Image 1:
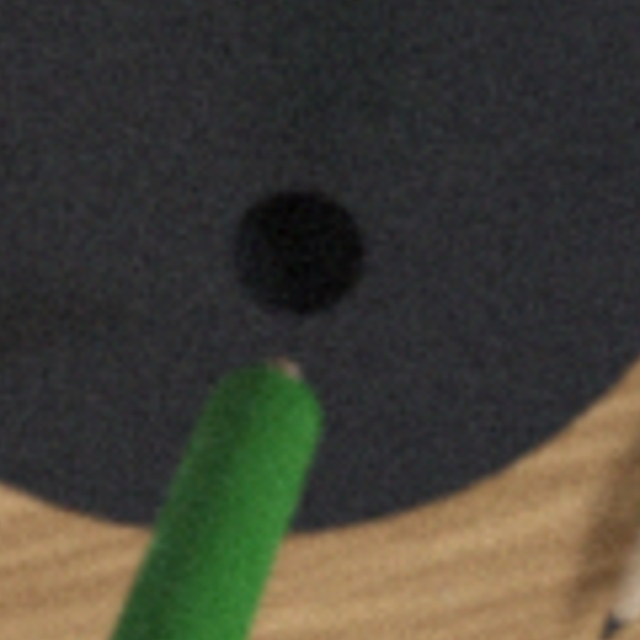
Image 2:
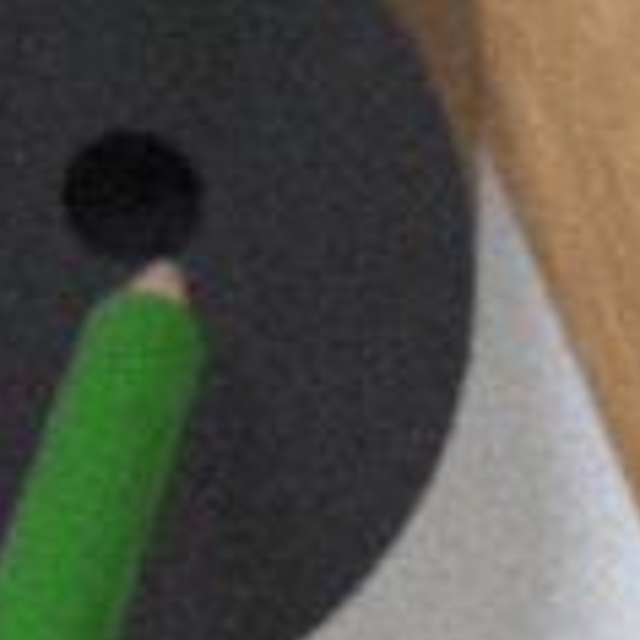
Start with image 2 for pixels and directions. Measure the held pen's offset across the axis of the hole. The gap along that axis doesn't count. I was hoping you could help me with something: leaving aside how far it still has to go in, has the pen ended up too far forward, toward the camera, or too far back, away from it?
forward
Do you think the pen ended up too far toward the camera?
Yes
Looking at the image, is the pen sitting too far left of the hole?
No
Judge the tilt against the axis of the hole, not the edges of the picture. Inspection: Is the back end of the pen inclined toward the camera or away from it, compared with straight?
The back end is inclined 4° away from the camera.
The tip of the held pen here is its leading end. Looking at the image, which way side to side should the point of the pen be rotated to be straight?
Left
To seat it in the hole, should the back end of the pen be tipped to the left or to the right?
right
